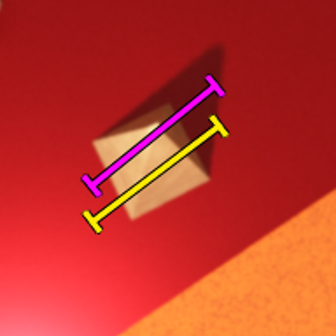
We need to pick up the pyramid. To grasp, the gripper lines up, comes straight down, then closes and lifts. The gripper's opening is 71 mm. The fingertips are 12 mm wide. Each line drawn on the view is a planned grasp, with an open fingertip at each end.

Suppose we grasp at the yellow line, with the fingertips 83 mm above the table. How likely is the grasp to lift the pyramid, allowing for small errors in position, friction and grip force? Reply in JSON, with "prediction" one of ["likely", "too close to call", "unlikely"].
{"prediction": "unlikely"}
